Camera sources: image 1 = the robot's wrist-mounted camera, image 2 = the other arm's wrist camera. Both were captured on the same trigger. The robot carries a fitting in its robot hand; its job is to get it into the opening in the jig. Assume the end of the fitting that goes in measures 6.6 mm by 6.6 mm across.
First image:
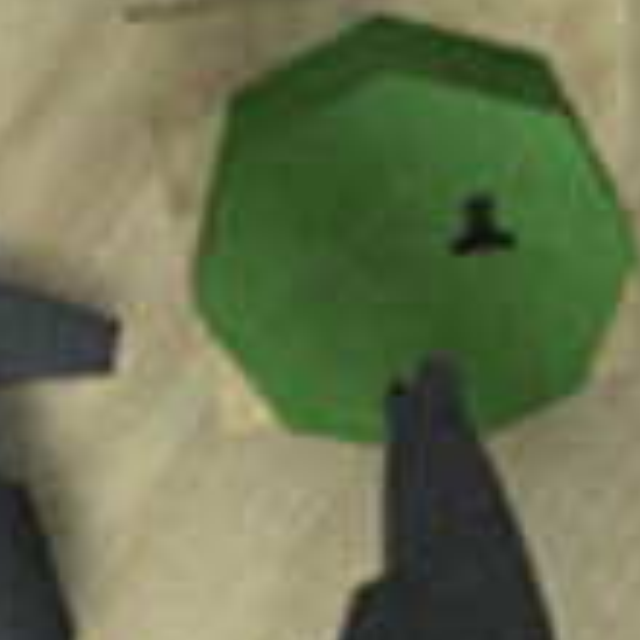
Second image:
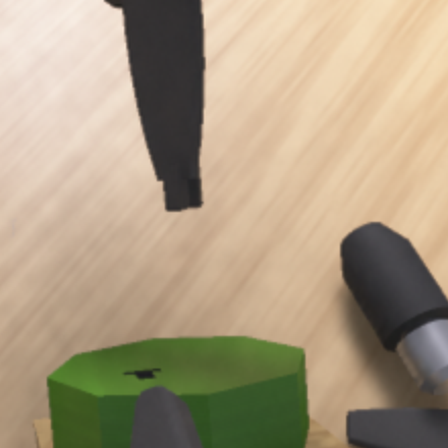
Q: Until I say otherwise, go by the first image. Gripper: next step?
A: Turn the fitting 34.4° counterclockwise, as seen from its rear end. Move the fitting 8.5 mm right and 2.6 mm away from the camera. Then push it straight in.
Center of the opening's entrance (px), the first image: (480, 224)
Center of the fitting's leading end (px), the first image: (426, 378)
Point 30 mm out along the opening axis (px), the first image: (518, 384)
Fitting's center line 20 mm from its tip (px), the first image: (450, 512)
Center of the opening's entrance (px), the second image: (144, 374)
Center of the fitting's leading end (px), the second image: (179, 209)
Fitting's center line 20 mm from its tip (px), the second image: (169, 98)
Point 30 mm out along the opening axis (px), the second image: (130, 212)
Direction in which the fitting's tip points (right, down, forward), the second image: [0.10, 0.99, 0.11]
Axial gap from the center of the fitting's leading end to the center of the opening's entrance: 29.7 mm
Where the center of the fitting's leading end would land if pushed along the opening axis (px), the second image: (192, 371)
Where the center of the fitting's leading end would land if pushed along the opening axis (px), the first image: (400, 219)
